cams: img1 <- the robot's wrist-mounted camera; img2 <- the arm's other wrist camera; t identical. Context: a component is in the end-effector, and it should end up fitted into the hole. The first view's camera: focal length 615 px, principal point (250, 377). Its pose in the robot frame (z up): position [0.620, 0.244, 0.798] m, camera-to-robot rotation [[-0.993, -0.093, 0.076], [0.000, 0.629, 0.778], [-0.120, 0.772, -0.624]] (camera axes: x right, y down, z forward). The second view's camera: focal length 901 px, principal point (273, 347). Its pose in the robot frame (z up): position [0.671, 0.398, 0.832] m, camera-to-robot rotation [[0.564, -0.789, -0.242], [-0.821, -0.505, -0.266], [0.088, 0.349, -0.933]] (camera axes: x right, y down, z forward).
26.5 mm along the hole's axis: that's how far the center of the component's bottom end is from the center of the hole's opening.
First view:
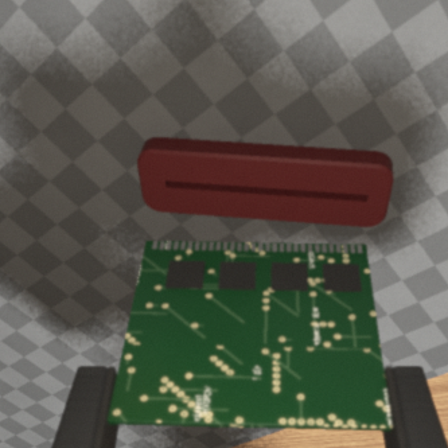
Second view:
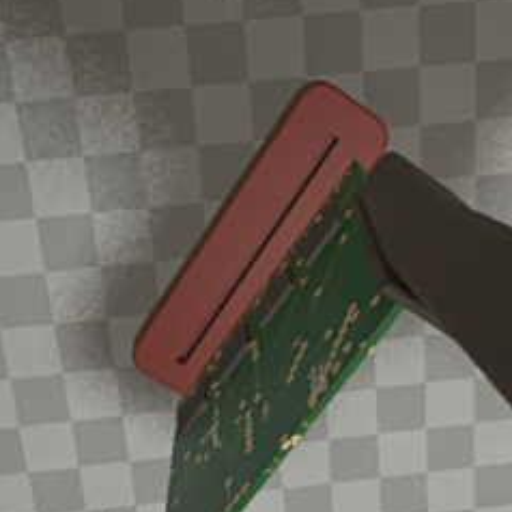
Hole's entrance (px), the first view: (265, 191)
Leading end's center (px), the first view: (255, 244)
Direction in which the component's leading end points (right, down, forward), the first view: [0.03, -0.77, 0.63]

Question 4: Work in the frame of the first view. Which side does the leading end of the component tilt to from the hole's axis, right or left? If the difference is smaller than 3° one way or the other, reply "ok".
Left

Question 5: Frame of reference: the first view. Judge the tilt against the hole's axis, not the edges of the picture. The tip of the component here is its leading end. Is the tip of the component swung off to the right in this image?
No.
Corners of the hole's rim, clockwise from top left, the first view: (166, 180), (367, 194), (366, 201), (167, 187)
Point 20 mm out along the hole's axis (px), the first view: (258, 230)
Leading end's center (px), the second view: (264, 288)

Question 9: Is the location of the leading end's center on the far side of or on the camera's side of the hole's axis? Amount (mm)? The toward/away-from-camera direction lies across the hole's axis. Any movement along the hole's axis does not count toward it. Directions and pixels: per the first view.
Camera's side, 0.3 mm
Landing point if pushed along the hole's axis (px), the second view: (255, 255)
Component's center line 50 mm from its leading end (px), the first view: (250, 379)
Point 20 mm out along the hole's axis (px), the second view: (261, 278)
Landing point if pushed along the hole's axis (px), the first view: (265, 190)

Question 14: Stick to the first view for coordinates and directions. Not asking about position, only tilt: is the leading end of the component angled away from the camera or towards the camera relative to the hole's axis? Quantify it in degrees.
Away, 1.1°
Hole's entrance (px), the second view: (254, 254)
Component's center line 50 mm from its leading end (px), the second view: (275, 409)
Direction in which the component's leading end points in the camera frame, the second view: [-0.04, -0.42, 0.90]
